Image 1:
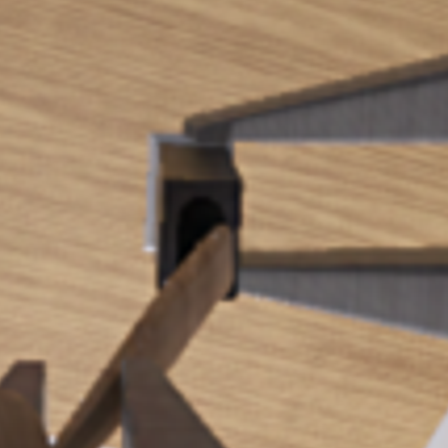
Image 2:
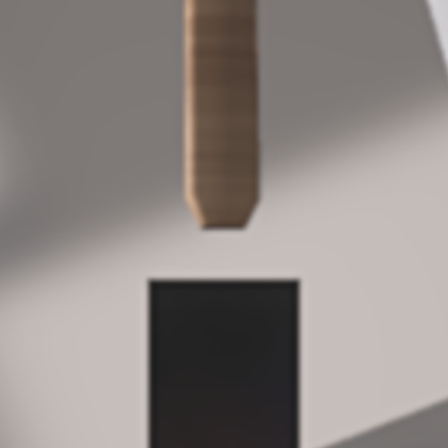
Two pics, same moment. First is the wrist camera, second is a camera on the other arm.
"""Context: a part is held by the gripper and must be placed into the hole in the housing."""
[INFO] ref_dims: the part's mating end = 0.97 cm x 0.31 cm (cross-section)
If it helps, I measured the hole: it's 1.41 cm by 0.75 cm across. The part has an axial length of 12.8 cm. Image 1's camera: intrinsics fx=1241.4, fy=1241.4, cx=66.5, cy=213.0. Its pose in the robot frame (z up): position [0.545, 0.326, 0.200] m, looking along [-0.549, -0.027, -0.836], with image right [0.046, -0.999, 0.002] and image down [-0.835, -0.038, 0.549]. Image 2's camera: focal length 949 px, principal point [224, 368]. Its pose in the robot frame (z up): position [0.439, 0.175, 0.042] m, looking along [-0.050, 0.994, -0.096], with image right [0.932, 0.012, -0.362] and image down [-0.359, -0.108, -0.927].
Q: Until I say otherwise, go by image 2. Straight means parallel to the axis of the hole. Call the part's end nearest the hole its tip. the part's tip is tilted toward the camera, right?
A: yes
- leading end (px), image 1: [226, 252]
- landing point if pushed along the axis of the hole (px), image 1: [223, 242]
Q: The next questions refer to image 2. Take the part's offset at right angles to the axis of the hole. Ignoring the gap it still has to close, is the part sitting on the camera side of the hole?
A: Yes
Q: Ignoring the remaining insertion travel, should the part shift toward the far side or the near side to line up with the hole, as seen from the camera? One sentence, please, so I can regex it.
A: It should shift toward the far side.
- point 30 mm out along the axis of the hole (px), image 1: [212, 292]
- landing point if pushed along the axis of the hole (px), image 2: [223, 279]
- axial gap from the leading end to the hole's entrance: 7 mm
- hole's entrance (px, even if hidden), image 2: [224, 281]
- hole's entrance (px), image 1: [200, 240]
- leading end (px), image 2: [223, 228]
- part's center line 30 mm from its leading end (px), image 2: [221, 16]
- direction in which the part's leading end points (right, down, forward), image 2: [0.01, 0.98, -0.21]
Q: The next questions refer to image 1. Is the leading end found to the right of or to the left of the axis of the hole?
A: right
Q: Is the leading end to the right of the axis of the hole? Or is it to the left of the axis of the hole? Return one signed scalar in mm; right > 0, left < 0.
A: 4
